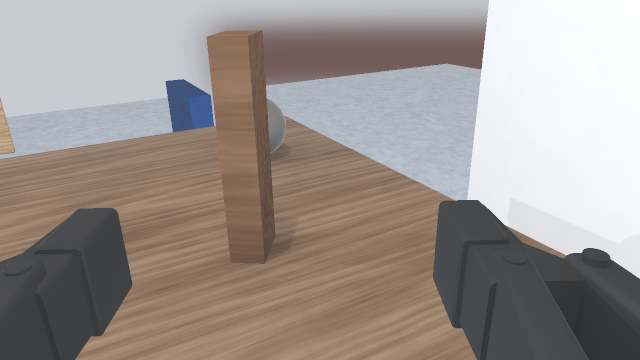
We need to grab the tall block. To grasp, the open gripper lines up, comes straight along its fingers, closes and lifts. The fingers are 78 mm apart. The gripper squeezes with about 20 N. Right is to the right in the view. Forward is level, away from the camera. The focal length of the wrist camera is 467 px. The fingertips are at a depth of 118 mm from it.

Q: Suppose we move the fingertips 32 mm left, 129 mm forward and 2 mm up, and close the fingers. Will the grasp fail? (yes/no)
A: yes
